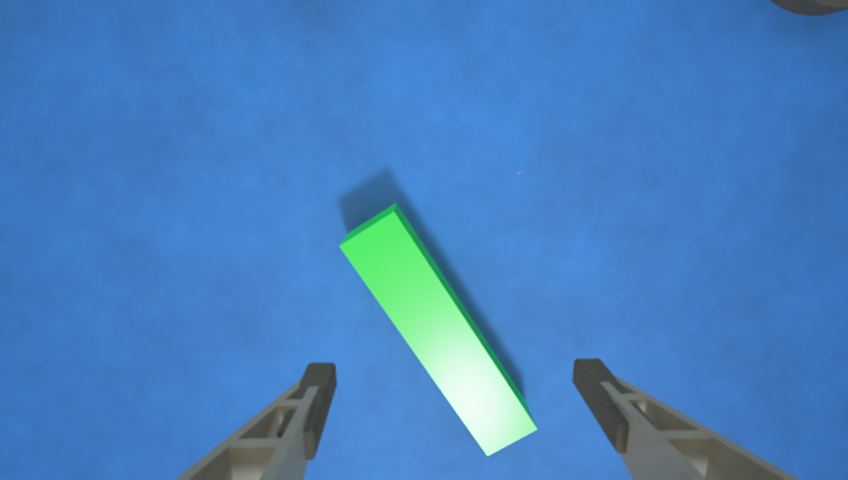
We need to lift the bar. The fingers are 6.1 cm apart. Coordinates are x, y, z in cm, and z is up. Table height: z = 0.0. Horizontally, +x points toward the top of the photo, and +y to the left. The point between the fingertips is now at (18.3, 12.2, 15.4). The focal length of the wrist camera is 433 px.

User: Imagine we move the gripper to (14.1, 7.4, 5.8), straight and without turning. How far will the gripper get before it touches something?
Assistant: All the way
